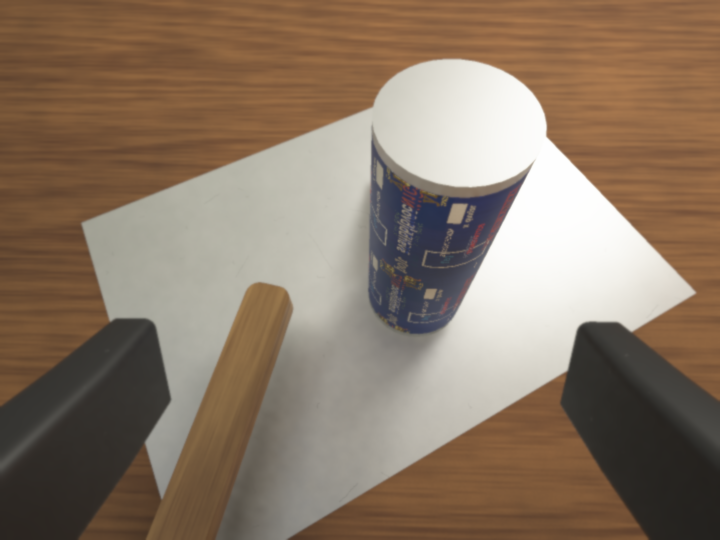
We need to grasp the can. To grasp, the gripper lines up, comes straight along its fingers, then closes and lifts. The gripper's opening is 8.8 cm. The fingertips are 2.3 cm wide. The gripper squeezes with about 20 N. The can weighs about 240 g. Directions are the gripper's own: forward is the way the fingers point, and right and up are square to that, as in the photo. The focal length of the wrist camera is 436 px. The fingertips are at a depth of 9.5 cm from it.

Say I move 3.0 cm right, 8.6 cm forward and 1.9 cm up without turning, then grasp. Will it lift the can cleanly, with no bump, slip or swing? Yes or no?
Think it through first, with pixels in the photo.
Open fingertips: (328, 190) and (560, 191)
Their height above the table: 9.8 cm
Way in: clear.
The fingers overlap it by 4.3 cm from their tips.
Width at the pads: 5.2 cm
Once gripped, the pads press on it head-on.
Weight: about 240 g
Center of mass: (429, 232)
The pads can hold that.
Answer: Yes

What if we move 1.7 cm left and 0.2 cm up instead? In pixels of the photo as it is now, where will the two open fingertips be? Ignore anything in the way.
(84, 355) and (490, 358)

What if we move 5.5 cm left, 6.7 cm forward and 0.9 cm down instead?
(97, 275) and (335, 276)

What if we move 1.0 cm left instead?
(119, 363) and (522, 367)

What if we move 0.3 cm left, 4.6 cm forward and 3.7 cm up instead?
(198, 157) and (511, 157)
